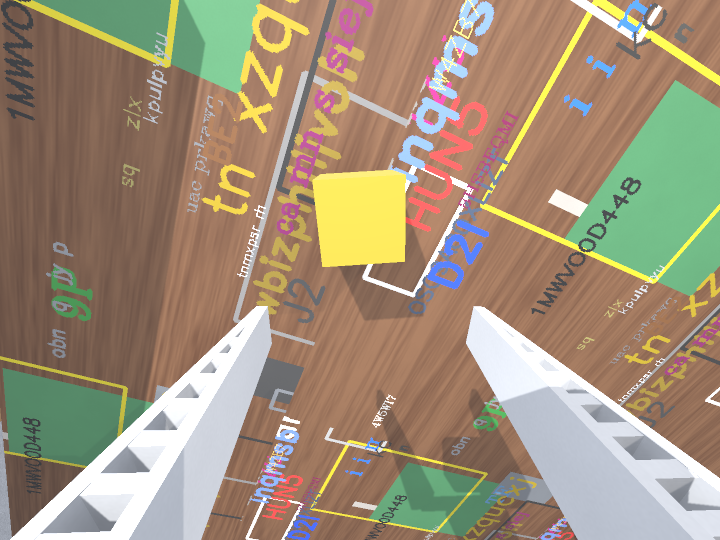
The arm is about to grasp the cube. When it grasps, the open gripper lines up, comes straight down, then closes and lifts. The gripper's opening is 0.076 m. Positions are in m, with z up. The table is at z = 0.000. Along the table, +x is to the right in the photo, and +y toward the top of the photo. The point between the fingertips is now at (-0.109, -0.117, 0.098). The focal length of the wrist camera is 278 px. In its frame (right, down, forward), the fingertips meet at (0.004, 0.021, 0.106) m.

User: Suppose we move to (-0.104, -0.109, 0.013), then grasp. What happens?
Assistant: It's held firmly, and lifts cleanly.
